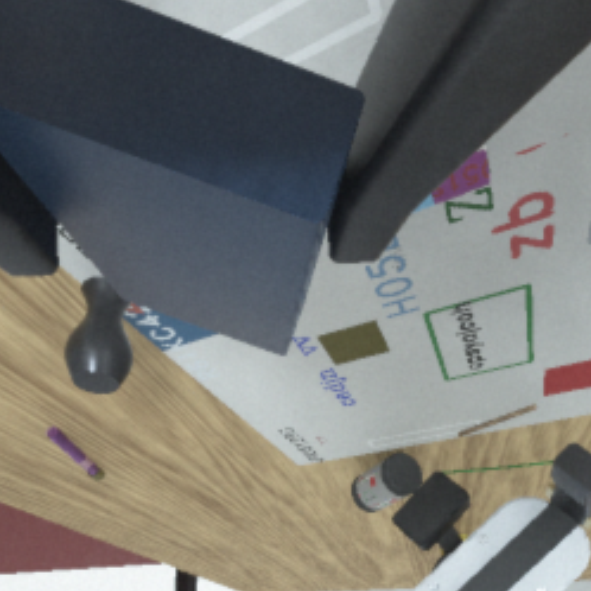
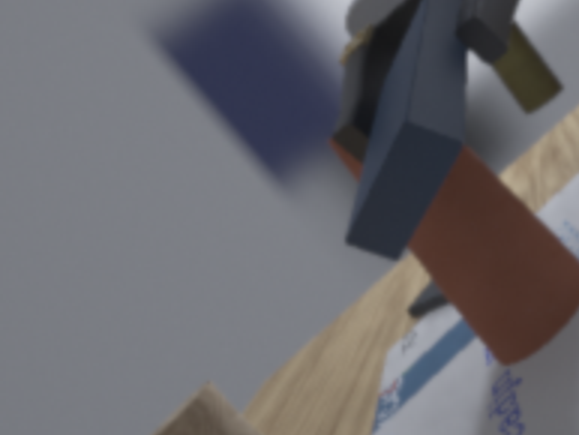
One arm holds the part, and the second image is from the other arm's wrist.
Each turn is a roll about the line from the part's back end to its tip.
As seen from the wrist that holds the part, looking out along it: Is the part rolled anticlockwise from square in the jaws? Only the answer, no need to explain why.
No
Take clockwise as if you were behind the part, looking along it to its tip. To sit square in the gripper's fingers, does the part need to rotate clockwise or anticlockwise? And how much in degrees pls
22 degrees anticlockwise
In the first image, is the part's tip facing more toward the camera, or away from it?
Away
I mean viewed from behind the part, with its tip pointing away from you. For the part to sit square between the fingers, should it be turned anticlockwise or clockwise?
Anticlockwise
